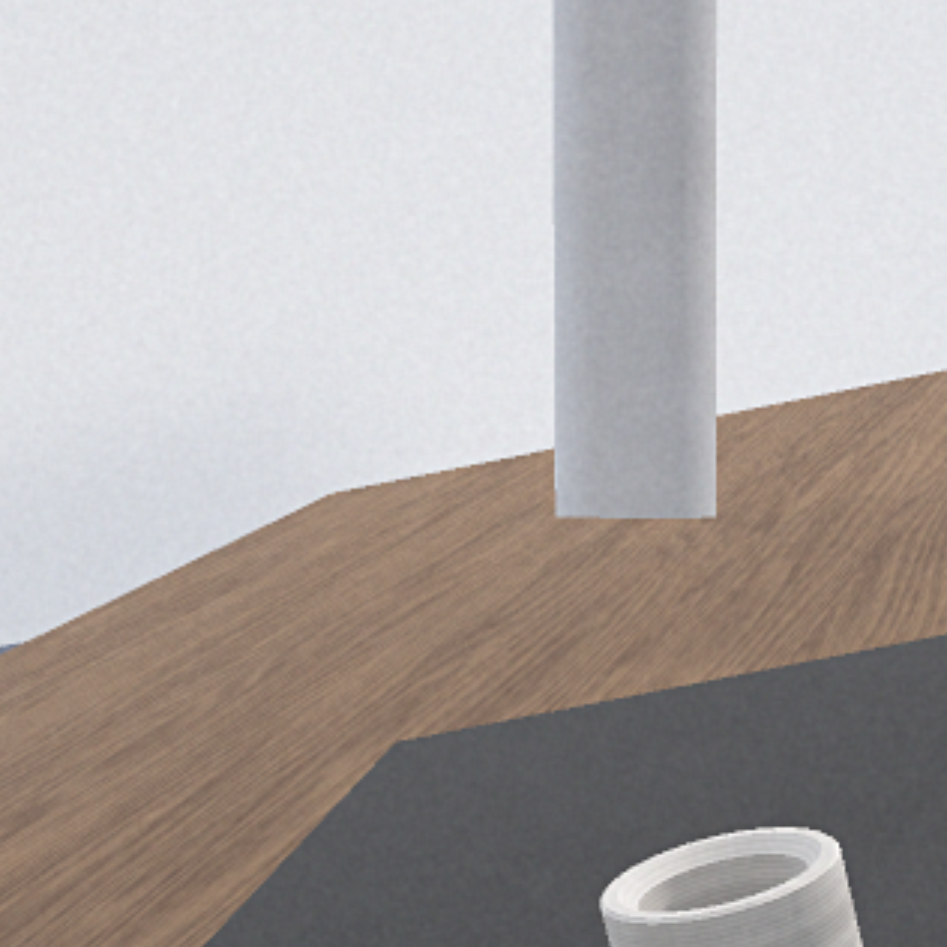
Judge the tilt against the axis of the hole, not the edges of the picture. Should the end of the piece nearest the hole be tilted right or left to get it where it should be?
right
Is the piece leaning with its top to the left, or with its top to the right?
Top to the right
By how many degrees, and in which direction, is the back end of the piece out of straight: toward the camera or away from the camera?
7°, away from the camera
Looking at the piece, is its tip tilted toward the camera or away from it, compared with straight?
toward
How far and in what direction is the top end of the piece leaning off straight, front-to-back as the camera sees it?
7° away from the camera
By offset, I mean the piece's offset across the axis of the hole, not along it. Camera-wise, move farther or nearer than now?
Nearer
